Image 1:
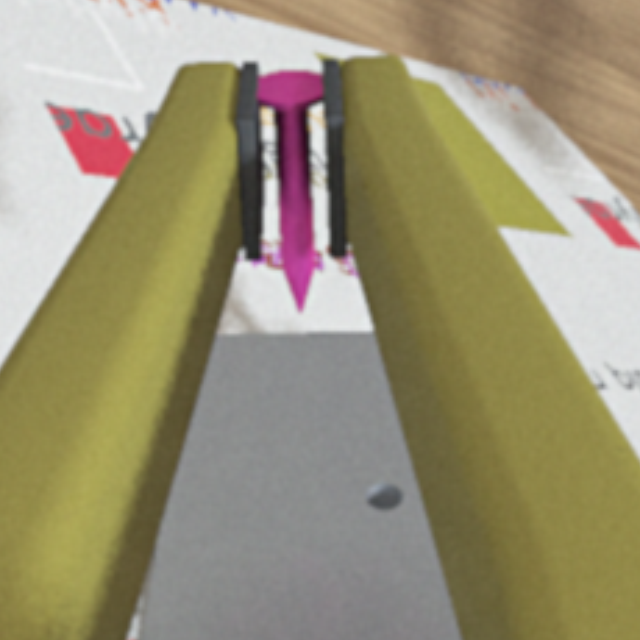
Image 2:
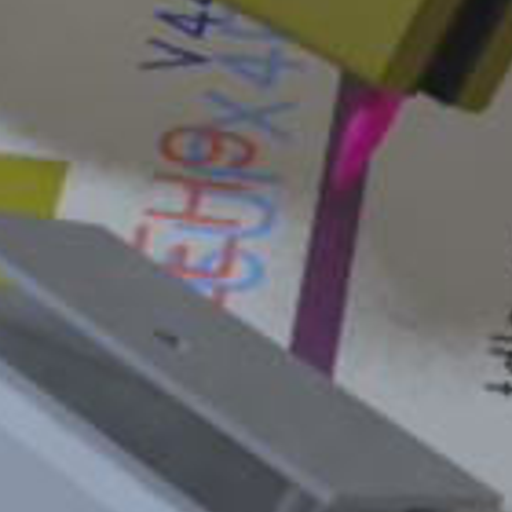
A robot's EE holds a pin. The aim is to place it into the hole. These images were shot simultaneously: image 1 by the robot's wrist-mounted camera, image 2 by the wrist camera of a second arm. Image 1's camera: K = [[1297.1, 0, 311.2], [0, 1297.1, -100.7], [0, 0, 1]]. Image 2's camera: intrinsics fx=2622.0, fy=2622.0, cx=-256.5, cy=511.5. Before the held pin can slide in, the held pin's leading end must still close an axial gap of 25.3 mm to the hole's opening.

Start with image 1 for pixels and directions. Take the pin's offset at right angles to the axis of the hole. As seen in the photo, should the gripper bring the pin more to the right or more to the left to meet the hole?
It should bring it more to the right.
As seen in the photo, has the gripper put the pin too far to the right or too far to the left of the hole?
It has put it too far to the left.
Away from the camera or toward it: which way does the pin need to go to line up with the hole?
toward
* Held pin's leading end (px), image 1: (300, 311)
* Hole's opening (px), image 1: (384, 496)
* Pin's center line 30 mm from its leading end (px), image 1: (290, 101)
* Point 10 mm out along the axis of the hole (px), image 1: (382, 432)
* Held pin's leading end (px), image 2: (335, 187)
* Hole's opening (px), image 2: (171, 340)
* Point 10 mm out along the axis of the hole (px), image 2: (208, 271)
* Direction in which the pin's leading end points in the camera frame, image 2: [-0.40, 0.84, 0.36]
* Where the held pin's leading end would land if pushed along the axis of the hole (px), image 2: (240, 361)
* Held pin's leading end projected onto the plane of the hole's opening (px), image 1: (308, 473)
